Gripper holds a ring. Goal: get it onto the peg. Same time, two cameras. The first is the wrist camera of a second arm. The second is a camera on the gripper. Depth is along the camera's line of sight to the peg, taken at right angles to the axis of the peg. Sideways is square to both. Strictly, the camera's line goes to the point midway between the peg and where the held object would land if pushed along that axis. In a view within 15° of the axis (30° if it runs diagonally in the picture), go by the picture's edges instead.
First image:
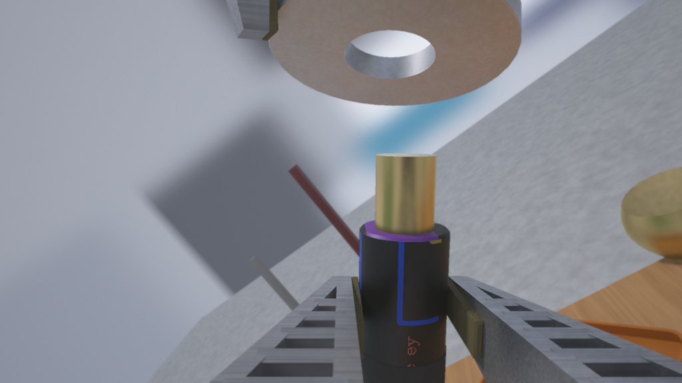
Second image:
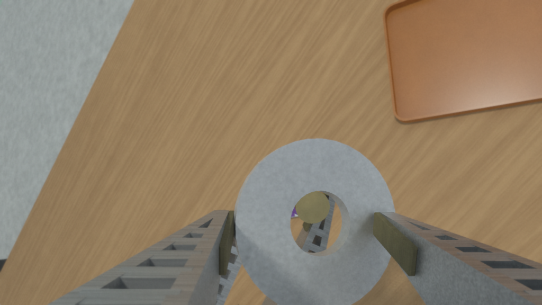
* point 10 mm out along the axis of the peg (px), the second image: (317, 216)
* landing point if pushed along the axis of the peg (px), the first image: (387, 154)
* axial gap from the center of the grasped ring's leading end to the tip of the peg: 21.6 mm
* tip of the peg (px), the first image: (405, 154)

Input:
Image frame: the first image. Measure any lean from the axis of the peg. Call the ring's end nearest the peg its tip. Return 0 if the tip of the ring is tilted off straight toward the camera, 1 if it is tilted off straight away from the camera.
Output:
0

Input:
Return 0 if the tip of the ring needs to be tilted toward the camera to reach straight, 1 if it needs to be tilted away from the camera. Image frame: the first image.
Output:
1
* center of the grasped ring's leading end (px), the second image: (314, 221)
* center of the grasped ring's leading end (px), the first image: (389, 57)
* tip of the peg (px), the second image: (312, 207)
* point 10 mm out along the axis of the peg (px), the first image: (407, 110)

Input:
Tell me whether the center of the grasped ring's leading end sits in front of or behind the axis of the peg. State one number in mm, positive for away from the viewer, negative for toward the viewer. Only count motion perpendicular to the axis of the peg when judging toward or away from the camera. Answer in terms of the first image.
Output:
0.5
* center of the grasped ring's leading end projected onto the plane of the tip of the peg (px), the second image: (304, 201)
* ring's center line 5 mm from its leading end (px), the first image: (390, 36)
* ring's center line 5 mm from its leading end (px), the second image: (319, 222)
